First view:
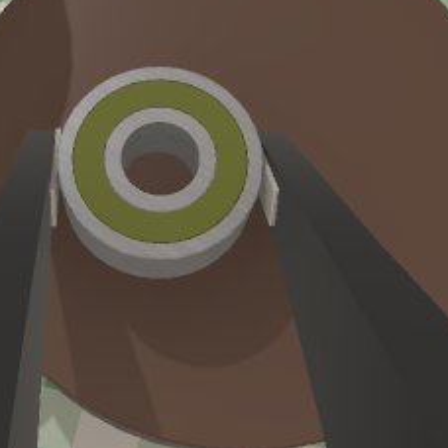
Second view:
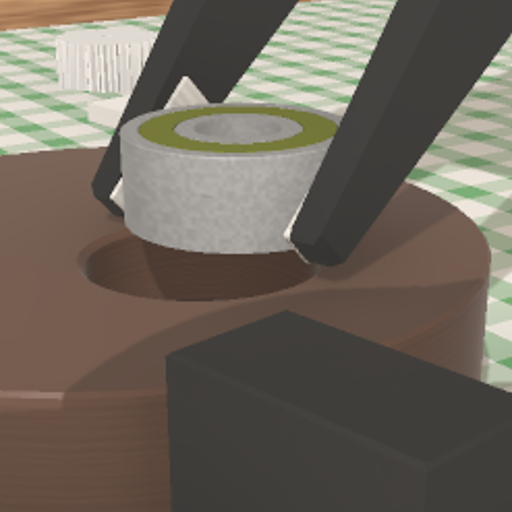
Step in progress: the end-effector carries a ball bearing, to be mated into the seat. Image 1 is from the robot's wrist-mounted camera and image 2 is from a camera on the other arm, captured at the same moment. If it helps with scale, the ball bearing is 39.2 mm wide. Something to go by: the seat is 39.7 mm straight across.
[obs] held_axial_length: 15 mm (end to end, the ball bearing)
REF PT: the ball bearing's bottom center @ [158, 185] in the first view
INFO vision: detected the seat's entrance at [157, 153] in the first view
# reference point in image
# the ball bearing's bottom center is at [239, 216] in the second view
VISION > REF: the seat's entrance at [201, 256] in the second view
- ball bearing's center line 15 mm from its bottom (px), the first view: [160, 158]
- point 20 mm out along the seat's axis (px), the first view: [160, 115]
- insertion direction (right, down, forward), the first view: [0.04, 0.36, 0.93]
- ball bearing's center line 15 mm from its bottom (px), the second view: [238, 129]
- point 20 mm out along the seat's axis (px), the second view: [198, 138]
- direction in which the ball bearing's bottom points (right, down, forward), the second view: [0.00, 0.90, 0.44]
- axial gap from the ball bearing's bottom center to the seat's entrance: 5.0 mm
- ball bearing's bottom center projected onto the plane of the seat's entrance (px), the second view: [239, 243]
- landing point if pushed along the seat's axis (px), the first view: [157, 193]
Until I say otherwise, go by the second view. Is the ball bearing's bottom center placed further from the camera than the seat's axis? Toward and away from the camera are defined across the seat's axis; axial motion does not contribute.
yes
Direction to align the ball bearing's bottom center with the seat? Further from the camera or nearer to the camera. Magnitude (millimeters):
nearer, 6.2 mm
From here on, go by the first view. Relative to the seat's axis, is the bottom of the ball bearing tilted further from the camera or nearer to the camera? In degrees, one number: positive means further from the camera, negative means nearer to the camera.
0
